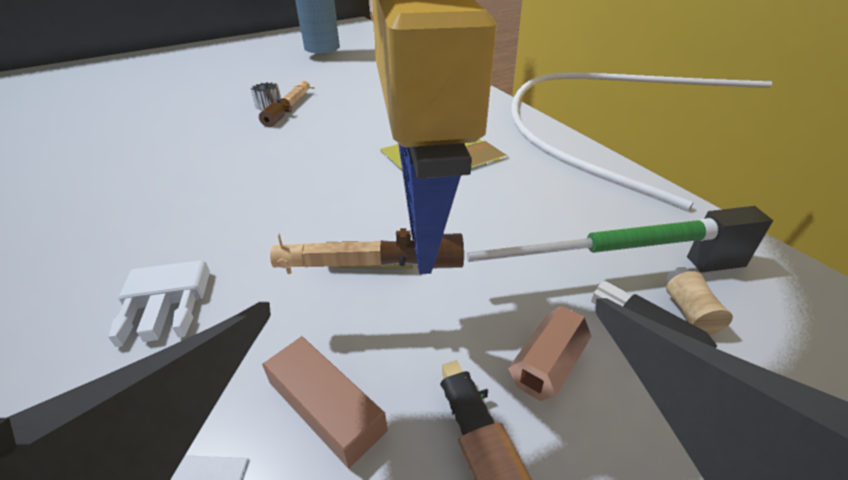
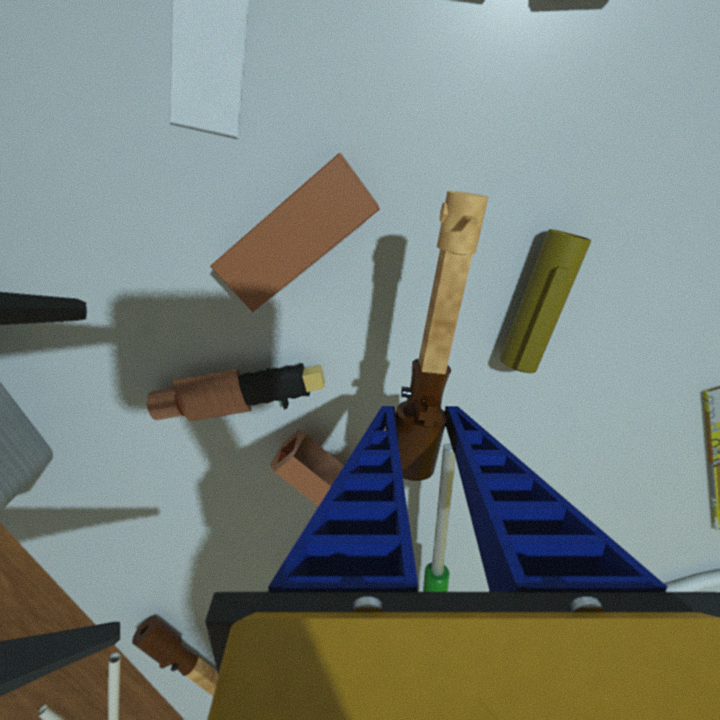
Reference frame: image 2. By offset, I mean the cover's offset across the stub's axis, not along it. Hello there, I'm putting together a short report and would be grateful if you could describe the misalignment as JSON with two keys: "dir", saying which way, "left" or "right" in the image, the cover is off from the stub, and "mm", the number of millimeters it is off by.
{"dir": "left", "mm": 12.6}
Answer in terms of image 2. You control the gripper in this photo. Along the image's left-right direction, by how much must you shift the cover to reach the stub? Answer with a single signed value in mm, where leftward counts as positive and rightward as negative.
-12.6 mm
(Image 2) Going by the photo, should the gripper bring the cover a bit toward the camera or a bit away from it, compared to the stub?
A bit away from the camera, 22.3 mm.
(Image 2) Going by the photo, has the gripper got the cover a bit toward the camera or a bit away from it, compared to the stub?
A bit toward the camera, 22.3 mm.
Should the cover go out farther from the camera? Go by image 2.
Yes
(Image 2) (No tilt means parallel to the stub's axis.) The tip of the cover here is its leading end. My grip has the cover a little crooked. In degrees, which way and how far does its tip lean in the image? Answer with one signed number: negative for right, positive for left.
7°
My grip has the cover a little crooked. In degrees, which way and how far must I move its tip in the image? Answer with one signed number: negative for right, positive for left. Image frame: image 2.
-7°
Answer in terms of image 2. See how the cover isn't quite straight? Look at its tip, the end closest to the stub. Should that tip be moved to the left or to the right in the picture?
Right
